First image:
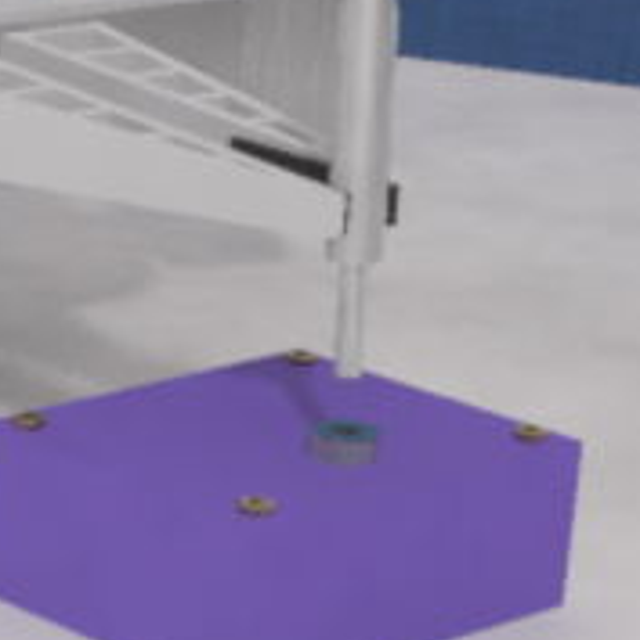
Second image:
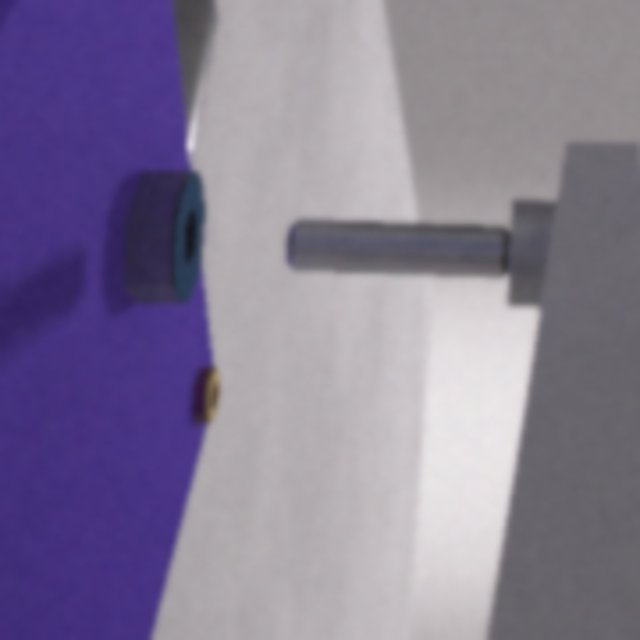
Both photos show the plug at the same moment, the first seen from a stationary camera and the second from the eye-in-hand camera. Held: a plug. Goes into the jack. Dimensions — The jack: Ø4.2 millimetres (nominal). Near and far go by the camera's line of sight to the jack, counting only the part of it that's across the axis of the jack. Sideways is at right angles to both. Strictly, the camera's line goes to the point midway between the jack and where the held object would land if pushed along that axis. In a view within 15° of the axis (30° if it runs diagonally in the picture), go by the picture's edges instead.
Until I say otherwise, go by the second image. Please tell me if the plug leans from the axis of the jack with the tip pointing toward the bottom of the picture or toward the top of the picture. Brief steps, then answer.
Tip at (288, 244)
10 mm back along its center line: (411, 248)
If it were straight, that would be at (411, 244)
The difference has a component of 4.6 px toward the bottom of the picture
At about 13.33 px/mm, that's 4.6 / 13.33 = 0.3 mm
Its back end leans asin(0.3 / 10) = 2° that way, so its tip points toward the top of the picture
So: up

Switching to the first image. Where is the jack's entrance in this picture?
(346, 430)

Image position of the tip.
(347, 377)

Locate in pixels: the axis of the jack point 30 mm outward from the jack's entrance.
(365, 229)

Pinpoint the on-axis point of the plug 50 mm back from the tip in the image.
(367, 34)

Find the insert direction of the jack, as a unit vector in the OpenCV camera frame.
[-0.02, 0.92, 0.39]

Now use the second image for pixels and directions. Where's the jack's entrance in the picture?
(190, 236)

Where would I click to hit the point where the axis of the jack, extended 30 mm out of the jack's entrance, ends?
(559, 235)

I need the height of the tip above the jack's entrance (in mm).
8.0 mm

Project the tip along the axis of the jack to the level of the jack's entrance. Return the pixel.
(189, 244)

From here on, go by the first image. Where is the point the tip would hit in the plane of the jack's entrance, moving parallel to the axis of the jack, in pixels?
(342, 430)
